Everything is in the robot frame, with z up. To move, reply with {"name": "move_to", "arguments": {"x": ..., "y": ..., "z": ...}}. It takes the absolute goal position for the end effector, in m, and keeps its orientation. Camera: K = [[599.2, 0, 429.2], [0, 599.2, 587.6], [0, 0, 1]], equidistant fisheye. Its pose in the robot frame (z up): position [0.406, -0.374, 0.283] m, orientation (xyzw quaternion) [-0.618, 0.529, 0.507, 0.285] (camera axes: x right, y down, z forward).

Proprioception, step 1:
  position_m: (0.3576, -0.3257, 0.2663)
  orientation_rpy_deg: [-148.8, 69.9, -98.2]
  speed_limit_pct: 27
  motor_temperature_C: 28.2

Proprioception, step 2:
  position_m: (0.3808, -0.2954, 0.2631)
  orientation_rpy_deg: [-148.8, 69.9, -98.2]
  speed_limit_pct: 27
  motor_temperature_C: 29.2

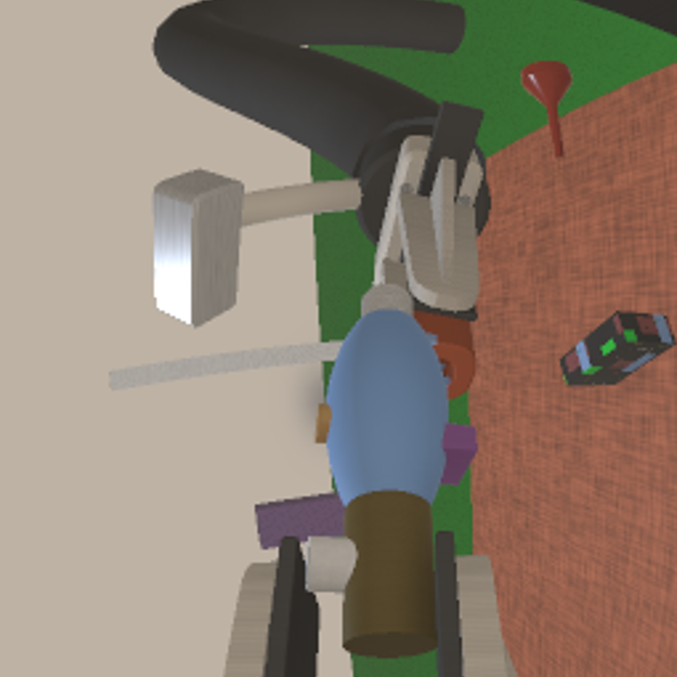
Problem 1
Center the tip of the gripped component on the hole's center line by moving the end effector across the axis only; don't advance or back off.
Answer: {"name": "move_to", "arguments": {"x": 0.3489, "y": -0.2748, "z": 0.2457}}

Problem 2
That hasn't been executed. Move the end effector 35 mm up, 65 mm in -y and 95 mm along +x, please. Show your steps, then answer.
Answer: Now at (0.3808, -0.2954, 0.2631)
Move by (0.0950, -0.0650, 0.0350)
x: 0.3808 + 0.0950 = 0.4758
y: -0.2954 - 0.0650 = -0.3604
z: 0.2631 + 0.0350 = 0.2981
Final answer: {"name": "move_to", "arguments": {"x": 0.4758, "y": -0.3604, "z": 0.2981}}

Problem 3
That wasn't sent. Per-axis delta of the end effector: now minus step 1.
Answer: (0.0232, 0.0303, -0.0032)
